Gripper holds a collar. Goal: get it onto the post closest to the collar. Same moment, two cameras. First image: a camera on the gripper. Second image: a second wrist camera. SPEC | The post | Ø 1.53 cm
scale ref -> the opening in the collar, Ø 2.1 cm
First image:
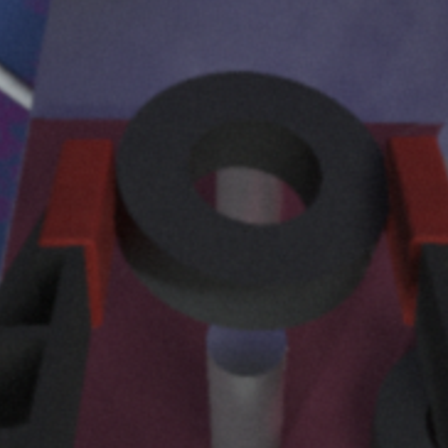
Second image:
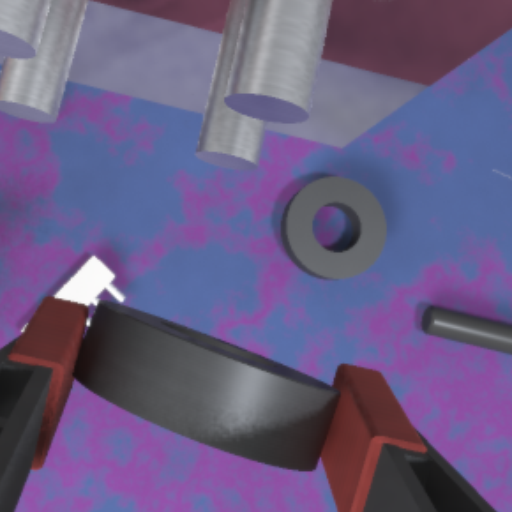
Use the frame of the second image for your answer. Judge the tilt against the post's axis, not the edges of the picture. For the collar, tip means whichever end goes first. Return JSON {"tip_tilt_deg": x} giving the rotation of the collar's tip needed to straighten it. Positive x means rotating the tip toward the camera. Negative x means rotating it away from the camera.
{"tip_tilt_deg": -2}

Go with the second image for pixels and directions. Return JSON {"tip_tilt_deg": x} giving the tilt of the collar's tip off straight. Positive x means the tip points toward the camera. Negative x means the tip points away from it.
{"tip_tilt_deg": 2}

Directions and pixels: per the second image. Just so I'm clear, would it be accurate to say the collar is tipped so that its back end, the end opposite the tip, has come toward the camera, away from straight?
No

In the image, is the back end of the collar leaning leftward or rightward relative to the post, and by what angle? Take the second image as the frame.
Leftward, 8°
